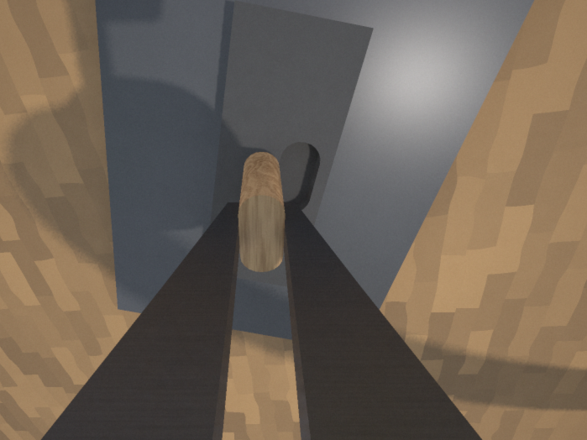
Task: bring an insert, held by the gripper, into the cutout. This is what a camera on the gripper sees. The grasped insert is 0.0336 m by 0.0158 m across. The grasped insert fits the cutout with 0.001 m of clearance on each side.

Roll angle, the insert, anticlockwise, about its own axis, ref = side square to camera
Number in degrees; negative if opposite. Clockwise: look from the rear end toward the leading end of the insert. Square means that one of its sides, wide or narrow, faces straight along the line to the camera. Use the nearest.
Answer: 0
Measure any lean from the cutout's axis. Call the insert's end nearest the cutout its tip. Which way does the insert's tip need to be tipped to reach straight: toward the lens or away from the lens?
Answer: Away from the lens, by 3°.
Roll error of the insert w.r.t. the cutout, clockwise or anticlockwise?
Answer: anticlockwise
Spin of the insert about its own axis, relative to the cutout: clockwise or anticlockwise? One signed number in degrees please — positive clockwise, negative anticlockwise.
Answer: -10
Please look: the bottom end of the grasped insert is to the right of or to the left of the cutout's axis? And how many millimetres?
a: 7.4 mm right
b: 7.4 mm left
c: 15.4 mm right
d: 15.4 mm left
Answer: d
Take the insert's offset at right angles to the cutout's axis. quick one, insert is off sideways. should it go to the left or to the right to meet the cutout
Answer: to the right
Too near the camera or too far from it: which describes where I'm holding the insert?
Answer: Too far from it.
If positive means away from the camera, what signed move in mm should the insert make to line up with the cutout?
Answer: -2.8 mm
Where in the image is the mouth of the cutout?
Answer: (295, 179)
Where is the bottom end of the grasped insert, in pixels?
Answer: (261, 186)
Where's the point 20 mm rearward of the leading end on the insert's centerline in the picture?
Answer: (261, 209)
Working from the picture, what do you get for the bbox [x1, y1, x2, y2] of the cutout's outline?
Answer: [272, 142, 319, 212]
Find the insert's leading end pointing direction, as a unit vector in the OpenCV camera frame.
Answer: [0.00, -0.52, 0.85]
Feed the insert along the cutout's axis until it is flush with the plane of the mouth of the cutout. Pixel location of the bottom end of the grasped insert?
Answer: (262, 183)
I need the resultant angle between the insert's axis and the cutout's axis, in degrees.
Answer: 5°
